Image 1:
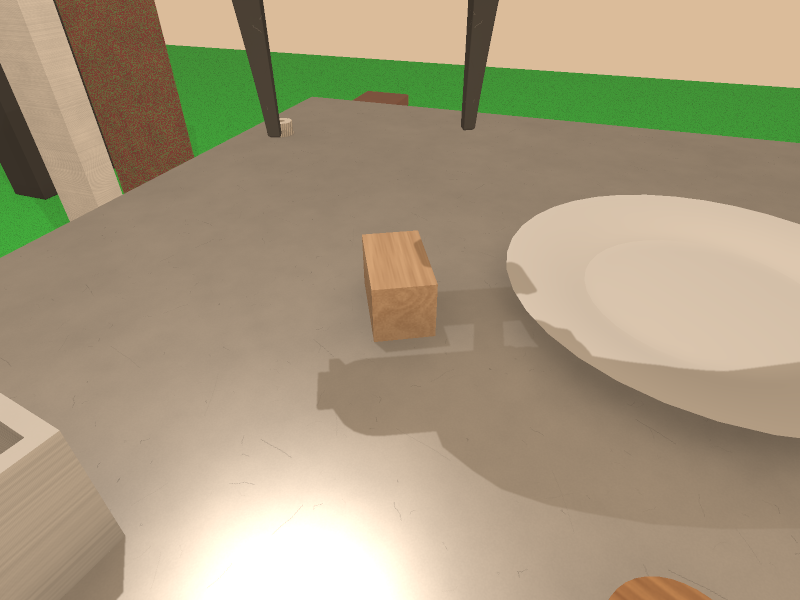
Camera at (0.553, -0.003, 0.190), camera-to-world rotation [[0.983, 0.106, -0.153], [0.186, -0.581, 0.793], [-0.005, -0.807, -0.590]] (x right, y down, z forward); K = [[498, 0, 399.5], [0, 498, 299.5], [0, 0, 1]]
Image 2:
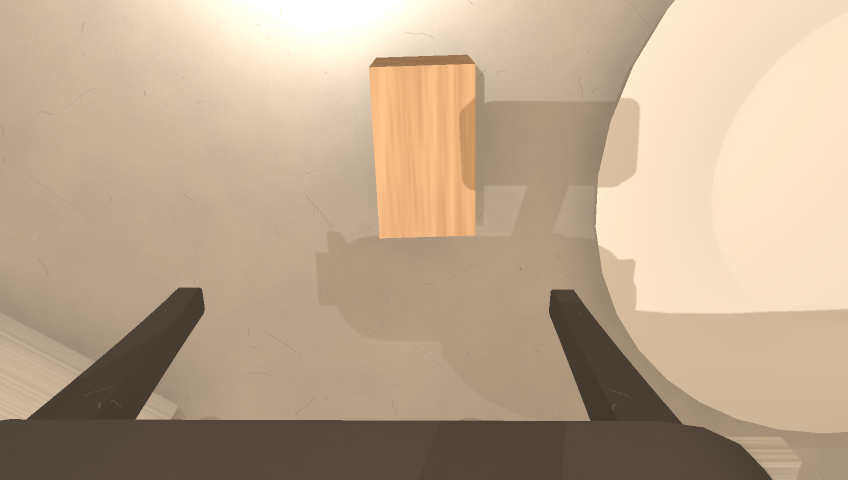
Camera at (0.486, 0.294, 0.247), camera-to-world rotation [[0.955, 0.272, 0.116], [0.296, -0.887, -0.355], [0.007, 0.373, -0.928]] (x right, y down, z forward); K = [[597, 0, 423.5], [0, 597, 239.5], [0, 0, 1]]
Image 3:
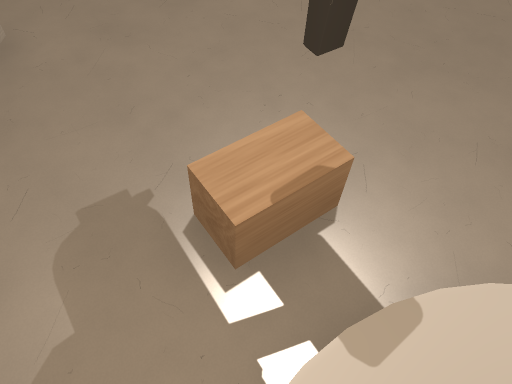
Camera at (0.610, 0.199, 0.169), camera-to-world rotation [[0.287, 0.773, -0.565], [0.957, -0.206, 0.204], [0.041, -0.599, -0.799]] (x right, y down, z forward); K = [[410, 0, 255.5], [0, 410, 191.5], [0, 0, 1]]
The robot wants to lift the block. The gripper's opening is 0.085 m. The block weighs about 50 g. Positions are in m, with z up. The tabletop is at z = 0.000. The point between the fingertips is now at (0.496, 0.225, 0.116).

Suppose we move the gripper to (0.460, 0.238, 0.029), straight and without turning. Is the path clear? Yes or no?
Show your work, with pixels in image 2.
Path of the gripper's tip: (377, 299) to (307, 133)
Height above the table: 0.116 m to 0.029 m
After 0.088 m, a finger hits the block at (431, 151).
Answer: No

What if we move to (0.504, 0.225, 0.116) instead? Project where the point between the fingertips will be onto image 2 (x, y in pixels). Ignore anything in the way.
(408, 307)

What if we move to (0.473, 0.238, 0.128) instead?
(286, 247)

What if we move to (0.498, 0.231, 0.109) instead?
(393, 268)

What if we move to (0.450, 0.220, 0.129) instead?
(163, 293)

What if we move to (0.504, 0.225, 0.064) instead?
(410, 232)

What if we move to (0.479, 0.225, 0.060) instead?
(340, 207)

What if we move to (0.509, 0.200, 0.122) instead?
(398, 406)
